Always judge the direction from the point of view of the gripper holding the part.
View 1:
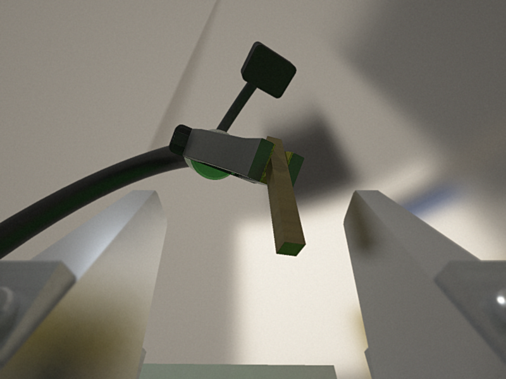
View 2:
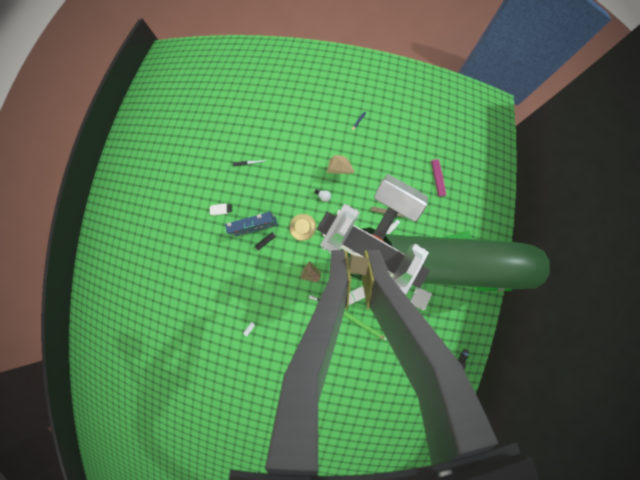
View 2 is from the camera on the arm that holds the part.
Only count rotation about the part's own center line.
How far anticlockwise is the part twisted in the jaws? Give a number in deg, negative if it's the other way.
-12

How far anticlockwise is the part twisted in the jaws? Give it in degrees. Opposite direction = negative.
-12

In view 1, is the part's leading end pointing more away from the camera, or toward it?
Toward
